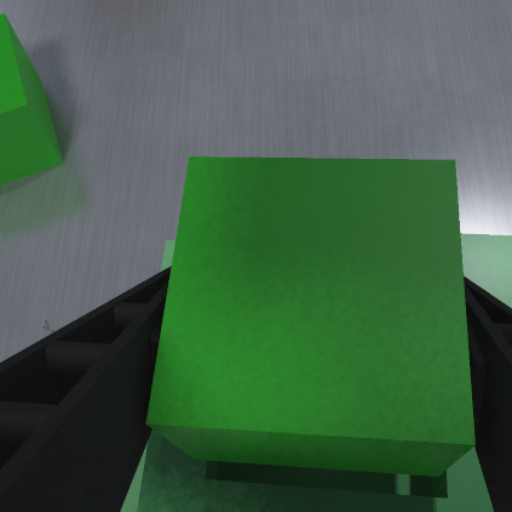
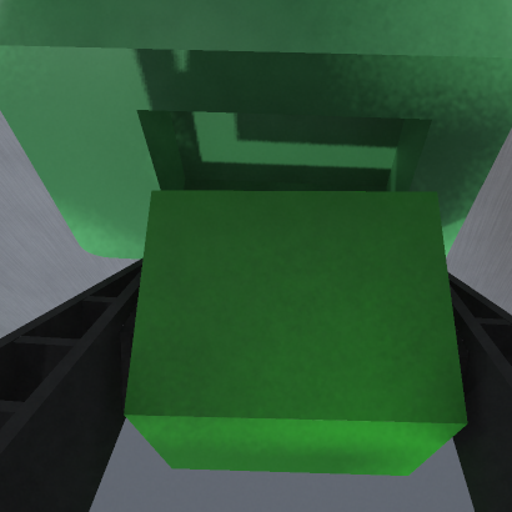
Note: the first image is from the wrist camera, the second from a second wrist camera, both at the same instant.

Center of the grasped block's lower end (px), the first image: (318, 349)
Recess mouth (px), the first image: (328, 368)
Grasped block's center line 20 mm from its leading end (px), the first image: (315, 316)
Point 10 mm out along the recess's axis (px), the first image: (329, 355)
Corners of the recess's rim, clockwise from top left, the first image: (230, 261), (436, 271), (447, 498), (204, 479)
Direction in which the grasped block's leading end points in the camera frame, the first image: [0.09, 0.47, 0.88]
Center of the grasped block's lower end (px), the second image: (290, 254)
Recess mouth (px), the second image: (281, 191)
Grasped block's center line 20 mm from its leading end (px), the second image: (290, 355)
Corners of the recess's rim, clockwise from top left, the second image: (136, 109), (432, 119), (388, 252), (176, 242)
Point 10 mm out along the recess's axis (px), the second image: (278, 235)
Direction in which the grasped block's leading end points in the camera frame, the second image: [0.04, -0.87, 0.50]
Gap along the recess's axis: 13.9 mm
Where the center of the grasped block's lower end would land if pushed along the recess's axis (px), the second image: (293, 192)
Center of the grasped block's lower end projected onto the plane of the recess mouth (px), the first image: (317, 367)
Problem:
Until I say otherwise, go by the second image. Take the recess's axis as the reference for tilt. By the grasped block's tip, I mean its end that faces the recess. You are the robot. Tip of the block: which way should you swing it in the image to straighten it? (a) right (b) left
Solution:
a
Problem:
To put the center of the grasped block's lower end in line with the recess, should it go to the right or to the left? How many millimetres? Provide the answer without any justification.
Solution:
Left, 2.4 mm
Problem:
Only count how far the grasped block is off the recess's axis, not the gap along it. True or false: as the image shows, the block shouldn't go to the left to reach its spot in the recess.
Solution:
False
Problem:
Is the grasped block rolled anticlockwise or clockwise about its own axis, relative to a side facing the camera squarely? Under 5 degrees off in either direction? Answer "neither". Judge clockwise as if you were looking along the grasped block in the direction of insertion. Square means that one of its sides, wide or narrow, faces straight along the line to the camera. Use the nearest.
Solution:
neither
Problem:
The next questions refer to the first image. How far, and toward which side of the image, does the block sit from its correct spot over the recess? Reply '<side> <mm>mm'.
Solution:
left 2.4mm
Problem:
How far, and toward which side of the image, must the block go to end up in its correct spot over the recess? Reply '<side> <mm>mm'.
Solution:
right 2.4mm
